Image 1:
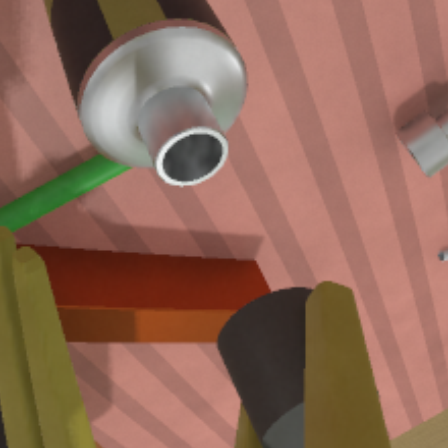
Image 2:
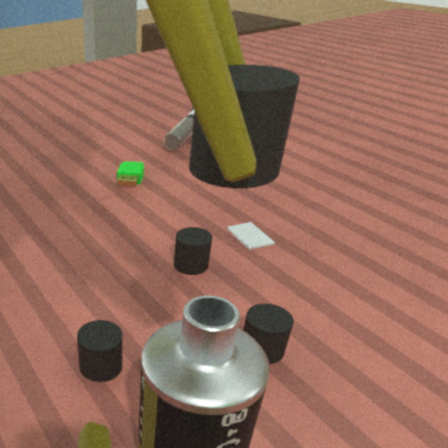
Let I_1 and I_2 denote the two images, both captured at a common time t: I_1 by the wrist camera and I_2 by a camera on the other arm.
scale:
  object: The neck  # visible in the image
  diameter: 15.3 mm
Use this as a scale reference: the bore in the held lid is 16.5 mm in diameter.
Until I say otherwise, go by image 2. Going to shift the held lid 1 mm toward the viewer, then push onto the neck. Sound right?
No. That move goes the wrong way. Shift the held lid 1 mm away from the viewer. Then guide it straight on.
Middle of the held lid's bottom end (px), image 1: (272, 325)
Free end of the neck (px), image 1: (192, 158)
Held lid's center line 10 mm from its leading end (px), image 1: (296, 373)
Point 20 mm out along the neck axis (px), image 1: (227, 230)
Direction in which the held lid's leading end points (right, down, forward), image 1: [-0.40, -0.63, 0.66]
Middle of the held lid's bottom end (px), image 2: (233, 169)
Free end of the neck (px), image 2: (211, 311)
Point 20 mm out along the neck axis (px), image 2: (220, 250)
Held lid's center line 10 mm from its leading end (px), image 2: (240, 124)
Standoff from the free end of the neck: 41 mm
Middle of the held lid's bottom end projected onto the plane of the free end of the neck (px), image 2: (211, 312)
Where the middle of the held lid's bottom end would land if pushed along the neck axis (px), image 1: (191, 160)
